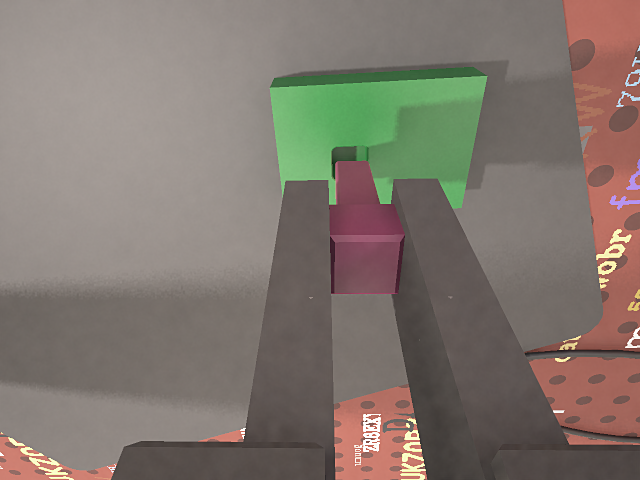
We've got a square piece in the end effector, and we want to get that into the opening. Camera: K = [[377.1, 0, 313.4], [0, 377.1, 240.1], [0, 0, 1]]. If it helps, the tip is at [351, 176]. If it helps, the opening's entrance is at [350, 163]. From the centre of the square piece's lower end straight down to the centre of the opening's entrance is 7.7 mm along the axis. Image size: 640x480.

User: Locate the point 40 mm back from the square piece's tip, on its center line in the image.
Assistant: [362, 243]

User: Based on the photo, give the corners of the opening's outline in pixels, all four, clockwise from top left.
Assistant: [331, 147], [368, 145], [367, 179], [332, 180]

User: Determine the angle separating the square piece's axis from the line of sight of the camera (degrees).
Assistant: 22°

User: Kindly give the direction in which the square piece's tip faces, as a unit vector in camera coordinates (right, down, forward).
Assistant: [0.03, -0.51, 0.86]

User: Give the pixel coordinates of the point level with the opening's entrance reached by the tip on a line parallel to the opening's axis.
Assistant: [350, 166]

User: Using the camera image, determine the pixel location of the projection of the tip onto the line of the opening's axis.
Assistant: [351, 174]

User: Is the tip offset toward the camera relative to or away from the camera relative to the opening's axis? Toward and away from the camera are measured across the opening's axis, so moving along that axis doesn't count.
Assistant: Away

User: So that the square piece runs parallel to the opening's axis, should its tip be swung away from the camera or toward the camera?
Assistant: Toward

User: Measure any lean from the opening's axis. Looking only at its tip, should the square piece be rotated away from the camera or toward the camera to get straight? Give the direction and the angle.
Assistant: Toward the camera, 5°

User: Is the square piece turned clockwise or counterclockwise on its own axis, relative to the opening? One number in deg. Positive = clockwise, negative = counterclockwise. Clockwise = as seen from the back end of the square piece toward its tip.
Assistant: 2

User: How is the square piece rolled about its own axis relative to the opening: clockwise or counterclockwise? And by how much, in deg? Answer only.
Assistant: Clockwise, 2°

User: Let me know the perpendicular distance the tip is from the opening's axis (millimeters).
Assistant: 1 mm
